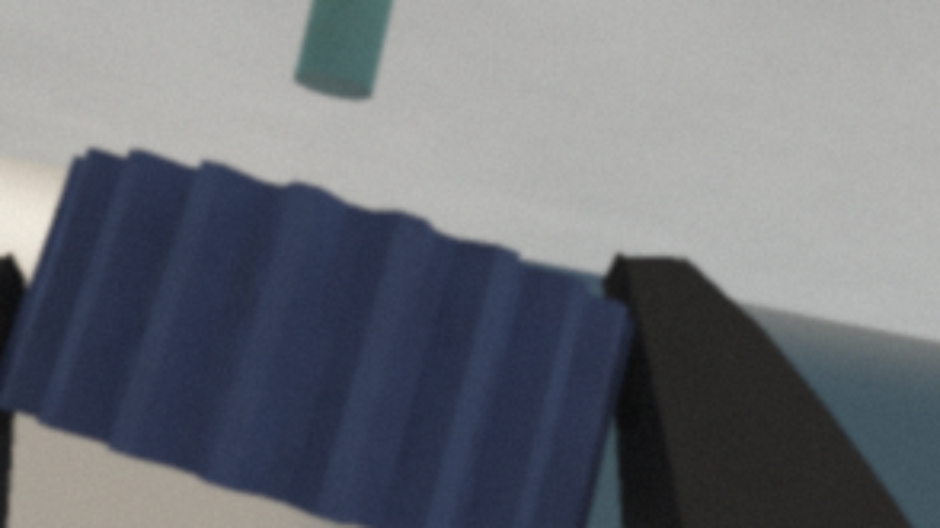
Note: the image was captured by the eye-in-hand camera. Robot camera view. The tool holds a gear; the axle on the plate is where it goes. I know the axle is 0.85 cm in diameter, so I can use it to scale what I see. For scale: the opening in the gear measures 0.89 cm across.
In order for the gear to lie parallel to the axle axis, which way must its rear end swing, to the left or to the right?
right
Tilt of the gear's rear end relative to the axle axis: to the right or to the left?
left
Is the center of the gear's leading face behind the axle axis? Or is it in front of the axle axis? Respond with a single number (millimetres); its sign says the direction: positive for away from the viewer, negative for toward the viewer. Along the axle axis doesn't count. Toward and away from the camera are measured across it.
-8.3
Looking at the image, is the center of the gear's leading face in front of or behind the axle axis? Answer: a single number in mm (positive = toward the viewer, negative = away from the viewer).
8.3
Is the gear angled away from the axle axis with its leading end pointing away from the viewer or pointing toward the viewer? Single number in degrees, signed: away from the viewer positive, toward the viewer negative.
-0.3
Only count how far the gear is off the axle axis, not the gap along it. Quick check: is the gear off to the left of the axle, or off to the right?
It's off to the right.
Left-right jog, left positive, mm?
5.0 mm
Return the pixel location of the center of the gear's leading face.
(348, 246)
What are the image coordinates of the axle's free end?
(332, 86)
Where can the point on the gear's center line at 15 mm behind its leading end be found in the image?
(302, 404)
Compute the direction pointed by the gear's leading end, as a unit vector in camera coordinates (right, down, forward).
[0.28, -0.93, 0.23]
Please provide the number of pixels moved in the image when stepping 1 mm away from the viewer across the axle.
2.5
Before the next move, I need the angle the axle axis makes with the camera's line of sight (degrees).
74.9
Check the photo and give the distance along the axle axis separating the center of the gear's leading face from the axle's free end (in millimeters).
17.0
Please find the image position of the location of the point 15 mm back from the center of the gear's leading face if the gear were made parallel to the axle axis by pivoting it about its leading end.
(312, 407)
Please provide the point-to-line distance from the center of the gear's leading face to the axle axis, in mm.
9.7
